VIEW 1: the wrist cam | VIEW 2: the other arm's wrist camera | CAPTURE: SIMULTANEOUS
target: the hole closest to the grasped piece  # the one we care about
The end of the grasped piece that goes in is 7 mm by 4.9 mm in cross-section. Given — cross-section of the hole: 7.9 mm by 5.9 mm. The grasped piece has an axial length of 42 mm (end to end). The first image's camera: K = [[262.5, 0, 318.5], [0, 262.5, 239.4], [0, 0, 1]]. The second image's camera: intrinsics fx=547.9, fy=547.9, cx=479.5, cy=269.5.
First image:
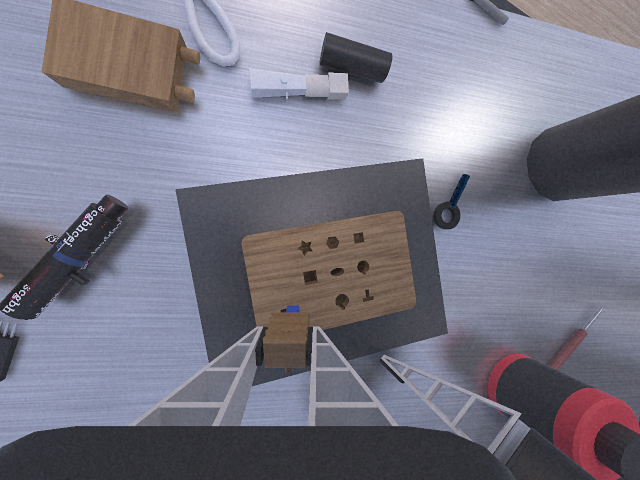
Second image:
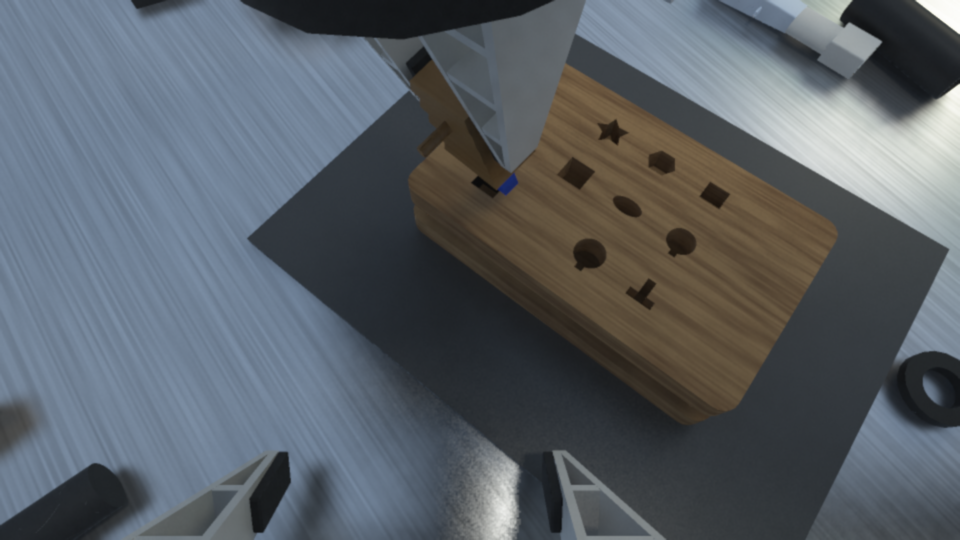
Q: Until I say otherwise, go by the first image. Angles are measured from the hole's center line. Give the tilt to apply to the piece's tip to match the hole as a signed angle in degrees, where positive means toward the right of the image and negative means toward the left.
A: -14°

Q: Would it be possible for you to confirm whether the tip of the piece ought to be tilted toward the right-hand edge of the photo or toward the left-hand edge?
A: It ought to be tilted toward the left-hand edge.

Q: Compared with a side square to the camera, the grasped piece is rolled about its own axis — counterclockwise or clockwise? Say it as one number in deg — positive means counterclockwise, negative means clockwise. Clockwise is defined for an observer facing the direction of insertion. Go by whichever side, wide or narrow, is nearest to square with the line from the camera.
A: 11

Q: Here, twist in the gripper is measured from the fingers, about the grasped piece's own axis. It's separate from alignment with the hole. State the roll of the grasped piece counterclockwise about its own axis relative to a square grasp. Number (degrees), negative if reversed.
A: 0

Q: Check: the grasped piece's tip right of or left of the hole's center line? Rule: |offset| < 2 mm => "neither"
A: right

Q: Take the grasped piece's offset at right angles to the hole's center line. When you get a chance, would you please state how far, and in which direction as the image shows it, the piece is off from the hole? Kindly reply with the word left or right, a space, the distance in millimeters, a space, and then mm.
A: right 4.0 mm

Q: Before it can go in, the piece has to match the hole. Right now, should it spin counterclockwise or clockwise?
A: counterclockwise

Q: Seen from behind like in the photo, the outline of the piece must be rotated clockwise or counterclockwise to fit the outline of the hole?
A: counterclockwise

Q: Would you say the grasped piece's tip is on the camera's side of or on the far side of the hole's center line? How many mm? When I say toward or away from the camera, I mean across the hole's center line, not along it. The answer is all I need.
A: camera's side, 1.6 mm

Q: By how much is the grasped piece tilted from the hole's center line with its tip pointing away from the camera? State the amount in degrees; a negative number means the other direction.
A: -9
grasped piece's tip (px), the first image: (293,309)
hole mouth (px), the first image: (287,313)
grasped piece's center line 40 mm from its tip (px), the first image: (285,353)
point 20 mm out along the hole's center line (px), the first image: (290,324)
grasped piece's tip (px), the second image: (503,183)
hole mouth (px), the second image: (488,183)
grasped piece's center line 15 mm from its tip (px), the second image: (489,152)
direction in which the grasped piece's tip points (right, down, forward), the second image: [0.27, 0.38, 0.88]
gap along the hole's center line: 1.3 mm
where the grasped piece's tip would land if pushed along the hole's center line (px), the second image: (503,185)
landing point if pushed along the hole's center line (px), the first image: (293,308)
